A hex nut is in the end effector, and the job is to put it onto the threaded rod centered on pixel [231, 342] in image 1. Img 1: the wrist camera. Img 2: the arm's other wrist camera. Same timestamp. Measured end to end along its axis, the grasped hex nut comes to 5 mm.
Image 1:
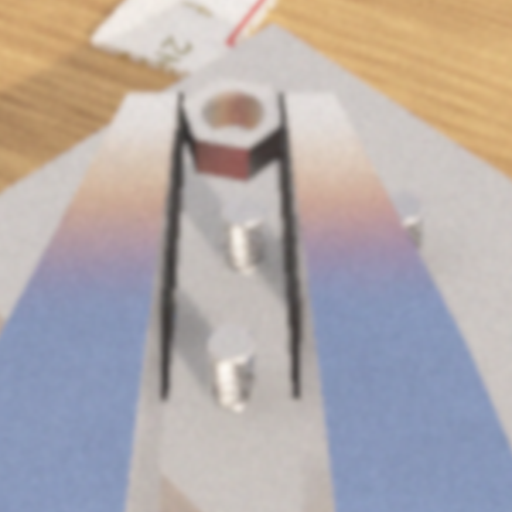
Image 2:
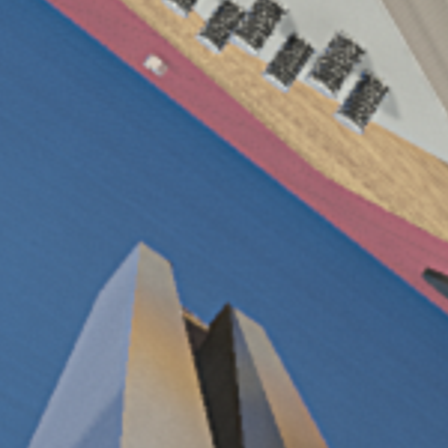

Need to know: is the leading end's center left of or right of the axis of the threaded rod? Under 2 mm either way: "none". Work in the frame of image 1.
none
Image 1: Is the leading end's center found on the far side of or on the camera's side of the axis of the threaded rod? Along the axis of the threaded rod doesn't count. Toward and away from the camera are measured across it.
camera's side
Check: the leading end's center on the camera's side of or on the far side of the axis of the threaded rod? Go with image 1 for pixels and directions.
camera's side
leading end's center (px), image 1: x=232, y=148
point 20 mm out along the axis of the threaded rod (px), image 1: x=232, y=225
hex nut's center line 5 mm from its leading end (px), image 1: x=233, y=112
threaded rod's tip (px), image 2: x=319, y=89
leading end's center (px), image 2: x=183, y=309
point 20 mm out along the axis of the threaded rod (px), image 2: x=246, y=195
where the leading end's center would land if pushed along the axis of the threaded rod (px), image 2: x=333, y=89
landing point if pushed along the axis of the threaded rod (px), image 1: x=231, y=390
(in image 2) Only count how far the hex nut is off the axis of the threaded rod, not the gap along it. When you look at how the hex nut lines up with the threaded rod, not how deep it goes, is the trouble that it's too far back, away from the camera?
No
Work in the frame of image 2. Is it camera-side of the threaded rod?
Yes.
